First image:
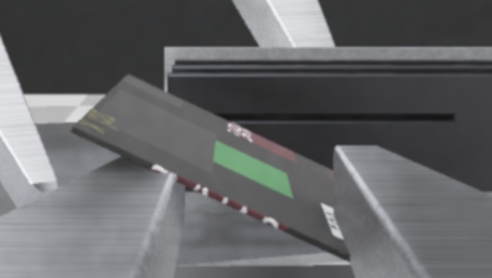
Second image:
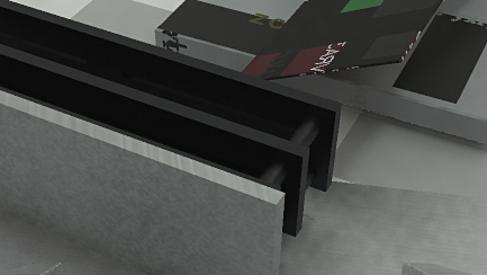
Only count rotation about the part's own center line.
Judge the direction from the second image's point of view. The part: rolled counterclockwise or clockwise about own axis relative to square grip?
Counterclockwise
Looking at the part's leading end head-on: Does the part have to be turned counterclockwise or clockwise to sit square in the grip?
Clockwise
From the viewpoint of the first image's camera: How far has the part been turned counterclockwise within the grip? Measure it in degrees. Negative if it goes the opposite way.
-25
